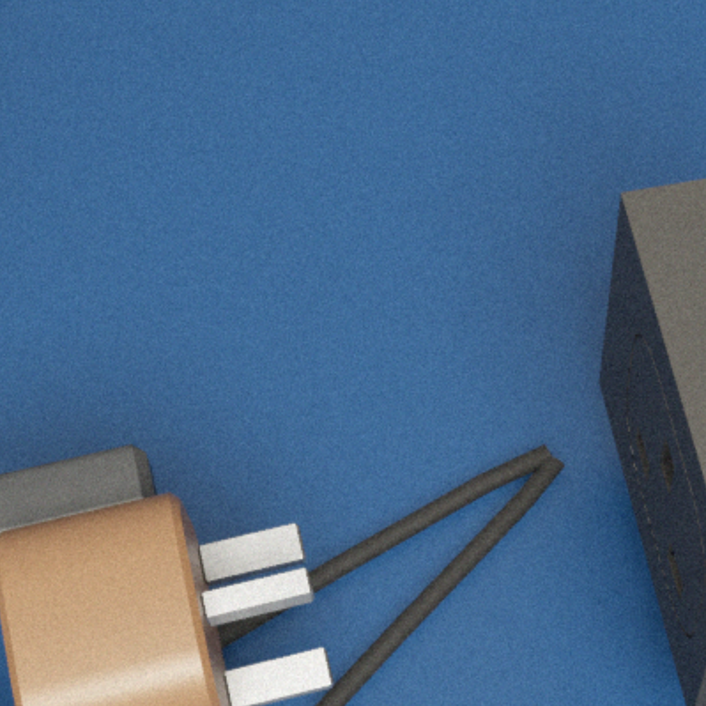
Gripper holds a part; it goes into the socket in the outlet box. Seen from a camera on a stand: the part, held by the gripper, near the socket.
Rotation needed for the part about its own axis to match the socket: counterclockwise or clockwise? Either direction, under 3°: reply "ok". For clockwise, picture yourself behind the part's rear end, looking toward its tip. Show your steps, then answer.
Across its tip, its midline runs from [295, 512] to [332, 676]
Matched to the socket, that would run from [297, 517] to [331, 672]
So it's rolled about 11° clockwise
Answer: counterclockwise

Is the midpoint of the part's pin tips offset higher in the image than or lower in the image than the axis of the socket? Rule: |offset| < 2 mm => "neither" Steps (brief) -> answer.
Tip at [313, 593], socket at [663, 486]
Gap along the axis ≈ 58.6 mm
Pushed straight in, it lands at [655, 527]
Its miss has a component of 39.3 px down in the image
Scale that way ≈ 6.04 px/mm
Offset = 39.3 / 6.04 = 6.5 mm
Answer: lower

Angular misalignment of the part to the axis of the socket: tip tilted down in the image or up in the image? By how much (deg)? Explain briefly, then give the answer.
Tip at [313, 593]
30 mm back along its center line: [133, 637]
If it were straight, that would be at [132, 628]
The difference has a component of 8.9 px down in the image
At about 6.16 px/mm, that's 8.9 / 6.16 = 1.4 mm
Its rear end leans asin(1.4 / 30) = 3° that way, so its tip points up in the image
Answer: up, 3°

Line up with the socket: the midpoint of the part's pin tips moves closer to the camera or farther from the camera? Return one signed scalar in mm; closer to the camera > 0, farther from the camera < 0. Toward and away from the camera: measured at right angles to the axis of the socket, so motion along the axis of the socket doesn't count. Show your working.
Tip at [313, 593], socket at [663, 486]
Gap along the axis ≈ 58.6 mm
Pushed straight in, it lands at [655, 527]
Its miss has a component of 15.6 px farther from the camera
Scale that way ≈ 1.06 px/mm
Offset = 15.6 / 1.06 = 14.7 mm
Answer: 14.7
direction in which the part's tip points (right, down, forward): [0.97, -0.22, 0.14]
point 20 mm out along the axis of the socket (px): [543, 508]
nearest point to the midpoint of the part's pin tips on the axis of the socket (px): [306, 553]
